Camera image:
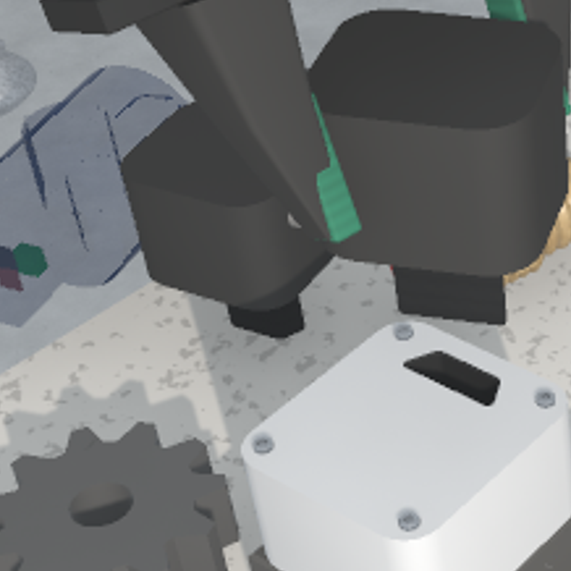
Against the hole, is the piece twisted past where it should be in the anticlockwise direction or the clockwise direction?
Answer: anticlockwise
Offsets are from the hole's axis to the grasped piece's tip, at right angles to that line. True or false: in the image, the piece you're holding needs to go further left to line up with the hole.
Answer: True
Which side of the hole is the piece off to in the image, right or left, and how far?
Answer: Right, 1.7 mm
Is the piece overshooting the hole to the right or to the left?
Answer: right
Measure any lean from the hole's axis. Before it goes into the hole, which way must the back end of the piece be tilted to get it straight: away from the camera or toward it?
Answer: The back end must be tilted 2° toward the camera.
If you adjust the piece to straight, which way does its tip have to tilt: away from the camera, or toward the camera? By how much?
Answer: Away from the camera, 2 degrees
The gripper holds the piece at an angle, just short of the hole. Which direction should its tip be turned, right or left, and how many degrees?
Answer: Right, 2 degrees
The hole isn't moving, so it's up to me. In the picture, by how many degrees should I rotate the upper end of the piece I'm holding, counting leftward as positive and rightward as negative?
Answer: 2°
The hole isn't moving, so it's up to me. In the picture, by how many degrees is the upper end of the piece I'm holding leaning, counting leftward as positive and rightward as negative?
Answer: -2°
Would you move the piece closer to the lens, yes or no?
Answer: No
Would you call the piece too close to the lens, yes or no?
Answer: Yes
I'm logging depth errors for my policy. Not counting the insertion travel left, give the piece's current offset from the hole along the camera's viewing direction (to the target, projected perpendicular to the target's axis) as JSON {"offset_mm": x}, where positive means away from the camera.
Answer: {"offset_mm": -1.7}
